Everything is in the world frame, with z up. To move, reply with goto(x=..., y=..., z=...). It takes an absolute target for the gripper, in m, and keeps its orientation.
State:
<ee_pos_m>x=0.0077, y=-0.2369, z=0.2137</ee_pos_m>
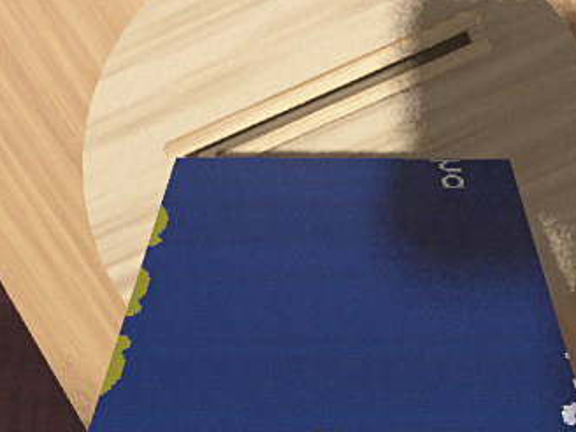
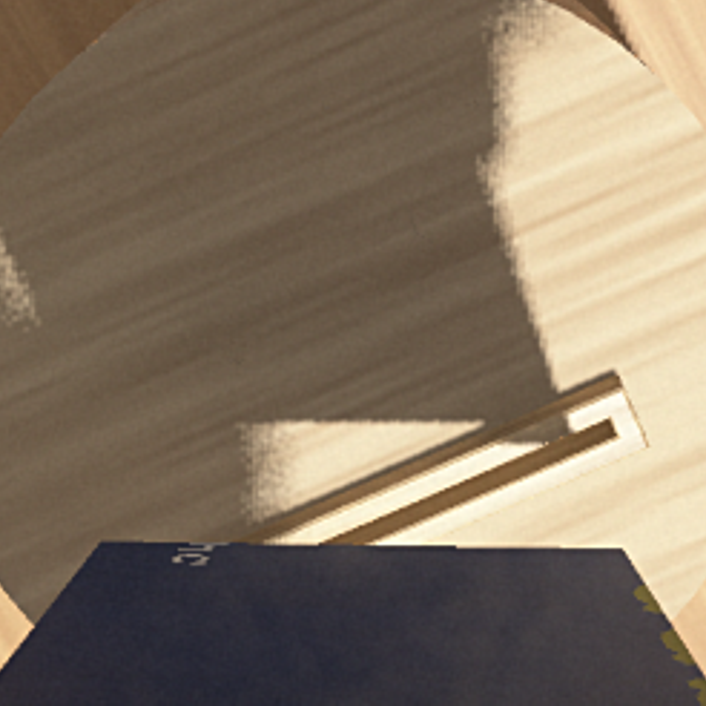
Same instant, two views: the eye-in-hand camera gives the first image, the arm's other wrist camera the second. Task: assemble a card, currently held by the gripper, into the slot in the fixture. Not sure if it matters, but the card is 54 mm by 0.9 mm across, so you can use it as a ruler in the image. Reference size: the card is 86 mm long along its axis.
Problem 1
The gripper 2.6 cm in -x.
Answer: goto(x=-0.0183, y=-0.2369, z=0.2137)
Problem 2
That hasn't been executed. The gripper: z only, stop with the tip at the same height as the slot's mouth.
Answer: goto(x=0.0077, y=-0.2369, z=0.1993)
